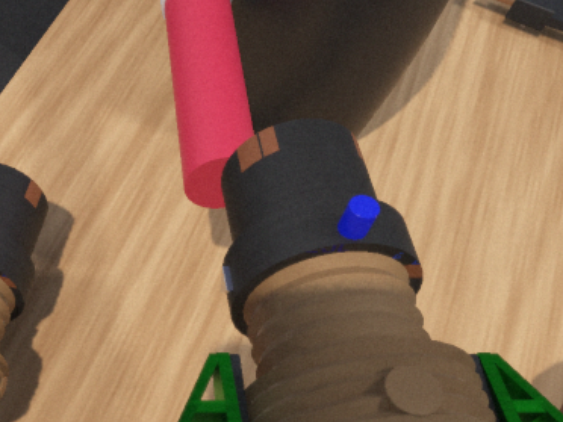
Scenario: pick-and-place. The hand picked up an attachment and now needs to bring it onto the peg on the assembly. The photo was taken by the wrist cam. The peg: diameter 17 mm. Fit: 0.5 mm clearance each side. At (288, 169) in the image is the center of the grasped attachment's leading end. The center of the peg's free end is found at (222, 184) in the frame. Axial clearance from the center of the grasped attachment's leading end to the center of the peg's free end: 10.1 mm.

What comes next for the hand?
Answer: Swing the attachment's rear end 3° left, pivoting on its leading end. Move the attachment 13.5 mm left and 12.1 mm to the far side. Then guide it straight on.
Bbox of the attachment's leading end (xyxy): [220, 117, 358, 213]
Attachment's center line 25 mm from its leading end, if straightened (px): (309, 274)
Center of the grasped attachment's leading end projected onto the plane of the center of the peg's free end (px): (280, 131)
